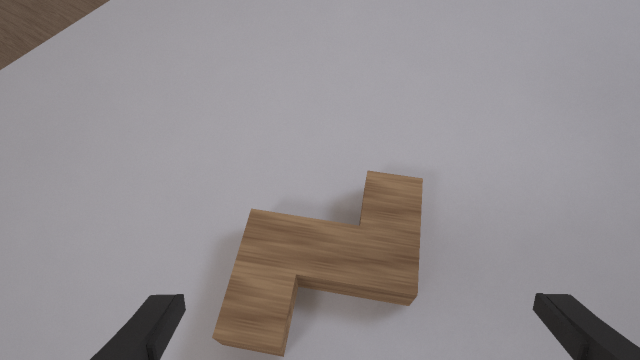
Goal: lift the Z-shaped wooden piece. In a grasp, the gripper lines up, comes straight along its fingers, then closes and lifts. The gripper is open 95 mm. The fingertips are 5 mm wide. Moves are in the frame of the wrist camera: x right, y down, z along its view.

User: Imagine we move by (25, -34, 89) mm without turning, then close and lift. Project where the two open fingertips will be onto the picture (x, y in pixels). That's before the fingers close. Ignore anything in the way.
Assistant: (297, 178) and (485, 177)

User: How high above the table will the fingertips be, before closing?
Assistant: 17 mm

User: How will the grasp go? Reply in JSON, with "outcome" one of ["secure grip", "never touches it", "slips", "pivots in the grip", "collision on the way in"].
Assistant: {"outcome": "secure grip"}

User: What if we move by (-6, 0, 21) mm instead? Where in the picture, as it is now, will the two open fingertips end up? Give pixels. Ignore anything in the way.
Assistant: (188, 281) and (478, 280)

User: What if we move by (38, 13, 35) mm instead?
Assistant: (322, 305) and (583, 305)

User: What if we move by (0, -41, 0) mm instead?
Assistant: (185, 151) and (533, 149)

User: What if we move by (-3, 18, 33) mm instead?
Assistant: (208, 321) and (472, 320)

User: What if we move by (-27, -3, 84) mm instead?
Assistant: (191, 240) and (383, 240)

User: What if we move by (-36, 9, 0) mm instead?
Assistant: (53, 334) and (400, 333)

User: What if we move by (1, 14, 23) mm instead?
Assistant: (213, 321) and (498, 321)
